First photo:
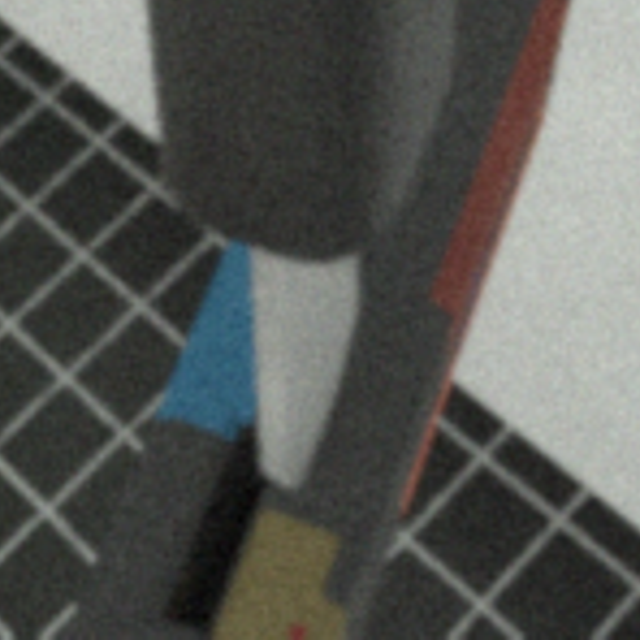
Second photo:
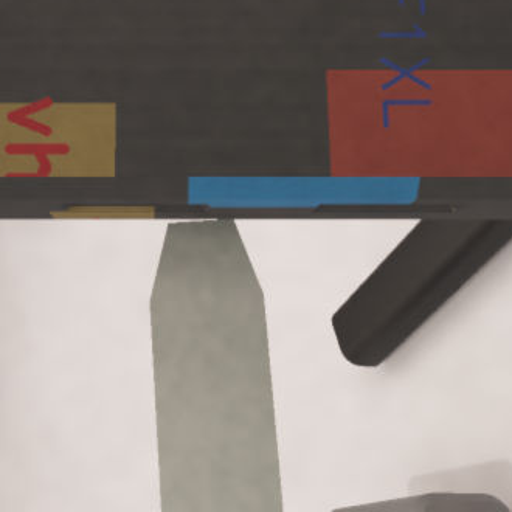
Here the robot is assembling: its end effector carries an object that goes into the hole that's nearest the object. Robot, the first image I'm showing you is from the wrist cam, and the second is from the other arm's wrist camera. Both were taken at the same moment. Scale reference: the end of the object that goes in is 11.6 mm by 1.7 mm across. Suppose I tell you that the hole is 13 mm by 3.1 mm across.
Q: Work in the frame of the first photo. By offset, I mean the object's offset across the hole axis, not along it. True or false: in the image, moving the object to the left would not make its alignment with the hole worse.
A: True
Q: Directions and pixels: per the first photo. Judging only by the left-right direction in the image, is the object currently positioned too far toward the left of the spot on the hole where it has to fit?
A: No
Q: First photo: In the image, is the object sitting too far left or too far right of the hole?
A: Right
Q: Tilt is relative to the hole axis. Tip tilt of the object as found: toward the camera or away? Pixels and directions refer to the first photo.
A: As found, the tip is tilted 4° toward the camera.
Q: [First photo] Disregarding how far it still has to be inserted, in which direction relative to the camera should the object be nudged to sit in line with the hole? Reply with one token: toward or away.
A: toward
